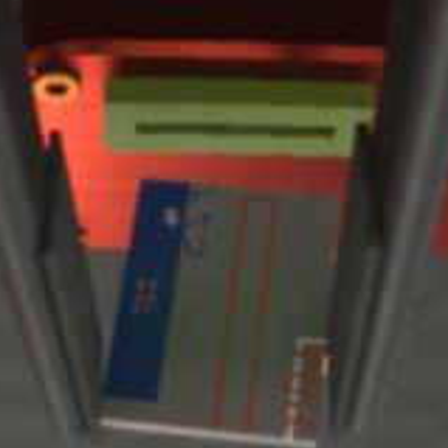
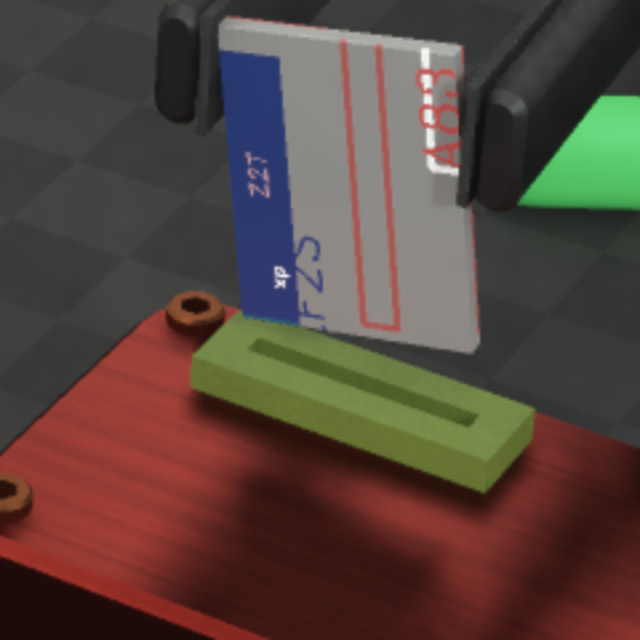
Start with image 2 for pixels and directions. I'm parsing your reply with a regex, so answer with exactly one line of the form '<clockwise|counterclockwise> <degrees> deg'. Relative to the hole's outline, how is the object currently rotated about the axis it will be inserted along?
counterclockwise 4 deg
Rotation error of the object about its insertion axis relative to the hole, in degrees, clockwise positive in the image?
-4
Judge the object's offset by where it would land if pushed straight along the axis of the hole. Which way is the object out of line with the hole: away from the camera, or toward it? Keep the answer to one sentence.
It is out of line toward the camera.
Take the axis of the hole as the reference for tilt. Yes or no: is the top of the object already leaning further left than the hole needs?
yes
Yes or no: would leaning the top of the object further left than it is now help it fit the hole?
no
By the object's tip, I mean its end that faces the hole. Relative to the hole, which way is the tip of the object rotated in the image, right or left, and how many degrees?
Right, 8 degrees
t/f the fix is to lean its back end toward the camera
true
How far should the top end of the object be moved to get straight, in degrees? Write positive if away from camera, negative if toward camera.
-4°
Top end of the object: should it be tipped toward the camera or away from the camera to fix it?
toward
